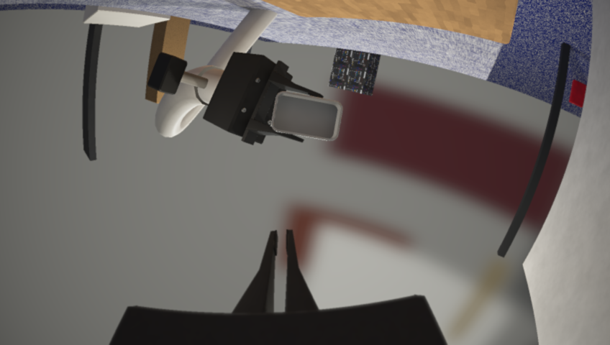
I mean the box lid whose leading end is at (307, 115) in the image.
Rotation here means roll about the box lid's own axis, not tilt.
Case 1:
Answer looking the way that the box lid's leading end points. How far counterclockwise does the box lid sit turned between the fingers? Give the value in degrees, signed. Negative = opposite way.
-14
